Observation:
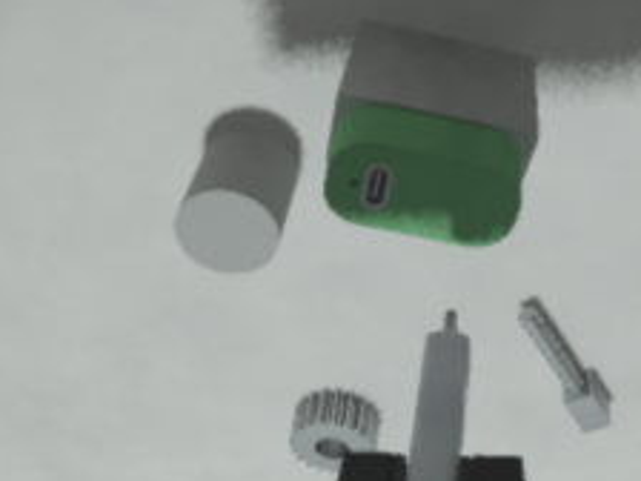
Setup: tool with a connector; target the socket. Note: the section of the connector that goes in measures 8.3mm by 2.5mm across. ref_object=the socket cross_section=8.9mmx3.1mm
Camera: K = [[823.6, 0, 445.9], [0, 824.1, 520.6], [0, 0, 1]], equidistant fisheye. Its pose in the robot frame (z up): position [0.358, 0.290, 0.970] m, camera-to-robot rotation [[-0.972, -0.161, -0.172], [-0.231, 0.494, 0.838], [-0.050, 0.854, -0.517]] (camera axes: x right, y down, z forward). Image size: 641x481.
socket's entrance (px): [376, 187]
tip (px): [451, 324]
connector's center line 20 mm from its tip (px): [441, 406]
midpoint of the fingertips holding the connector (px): [433, 468]
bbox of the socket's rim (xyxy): [366, 168, 387, 204]
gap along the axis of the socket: 22.0 mm
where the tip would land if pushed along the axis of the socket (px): [456, 249]
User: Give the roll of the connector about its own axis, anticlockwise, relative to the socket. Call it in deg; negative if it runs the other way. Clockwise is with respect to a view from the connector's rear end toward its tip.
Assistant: 14
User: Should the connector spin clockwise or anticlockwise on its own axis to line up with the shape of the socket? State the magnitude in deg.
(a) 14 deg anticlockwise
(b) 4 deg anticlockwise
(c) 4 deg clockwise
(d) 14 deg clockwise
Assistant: d
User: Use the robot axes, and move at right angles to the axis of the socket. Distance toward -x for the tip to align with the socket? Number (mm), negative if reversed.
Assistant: -18.7
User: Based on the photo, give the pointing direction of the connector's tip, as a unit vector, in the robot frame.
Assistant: [-0.04, -0.01, -1.00]
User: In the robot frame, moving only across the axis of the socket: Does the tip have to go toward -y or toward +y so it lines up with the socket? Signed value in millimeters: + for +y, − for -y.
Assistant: -11.7
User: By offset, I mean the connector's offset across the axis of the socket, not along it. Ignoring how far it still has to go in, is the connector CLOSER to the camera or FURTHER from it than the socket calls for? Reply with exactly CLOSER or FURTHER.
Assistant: FURTHER
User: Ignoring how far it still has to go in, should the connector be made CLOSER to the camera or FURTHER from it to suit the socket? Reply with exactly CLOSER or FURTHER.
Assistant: CLOSER
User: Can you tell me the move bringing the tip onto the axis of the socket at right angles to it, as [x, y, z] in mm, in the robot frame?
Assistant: [18.7, -11.7, 0.0]
